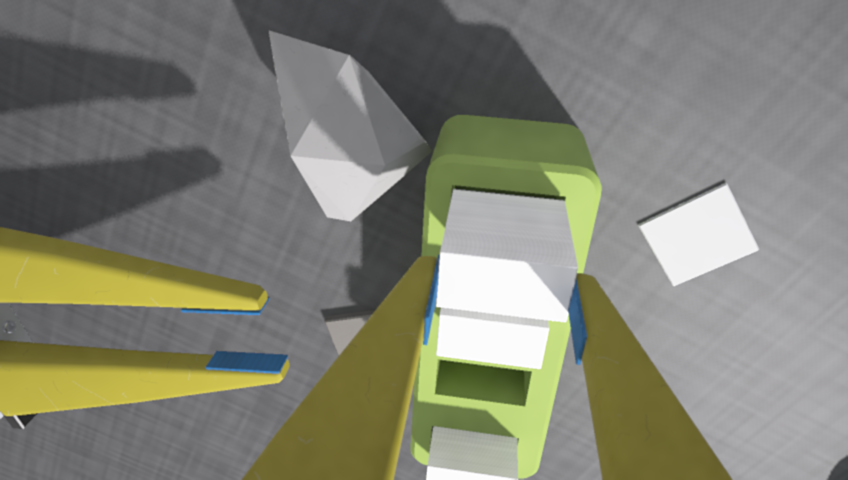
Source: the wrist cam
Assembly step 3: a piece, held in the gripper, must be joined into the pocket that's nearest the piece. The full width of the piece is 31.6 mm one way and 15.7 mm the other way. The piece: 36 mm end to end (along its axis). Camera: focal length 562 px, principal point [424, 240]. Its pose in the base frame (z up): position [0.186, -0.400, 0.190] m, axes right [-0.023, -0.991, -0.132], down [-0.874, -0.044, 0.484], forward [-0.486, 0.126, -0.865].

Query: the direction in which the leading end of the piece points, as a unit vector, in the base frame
[0.00, 0.00, -1.00]
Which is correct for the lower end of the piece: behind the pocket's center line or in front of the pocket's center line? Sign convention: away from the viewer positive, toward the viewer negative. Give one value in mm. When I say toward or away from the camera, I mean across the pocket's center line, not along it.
0.0
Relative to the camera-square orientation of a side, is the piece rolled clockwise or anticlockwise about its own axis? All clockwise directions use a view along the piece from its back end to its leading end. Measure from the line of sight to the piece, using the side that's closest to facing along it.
Clockwise
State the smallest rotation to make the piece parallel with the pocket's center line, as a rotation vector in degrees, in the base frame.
[0, 0, 0]
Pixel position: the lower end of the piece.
[505, 219]
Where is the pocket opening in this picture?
[505, 216]
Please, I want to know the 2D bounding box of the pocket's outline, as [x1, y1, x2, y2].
[447, 184, 566, 247]
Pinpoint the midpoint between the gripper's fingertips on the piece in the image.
[503, 274]
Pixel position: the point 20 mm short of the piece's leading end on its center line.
[504, 253]
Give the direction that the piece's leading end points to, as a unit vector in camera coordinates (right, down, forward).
[0.13, -0.48, 0.86]
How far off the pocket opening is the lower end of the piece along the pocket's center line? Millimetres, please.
1.7 mm
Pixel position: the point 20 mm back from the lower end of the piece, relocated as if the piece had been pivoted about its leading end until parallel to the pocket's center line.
[504, 253]
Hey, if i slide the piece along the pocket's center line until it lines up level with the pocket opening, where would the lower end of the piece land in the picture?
[505, 216]
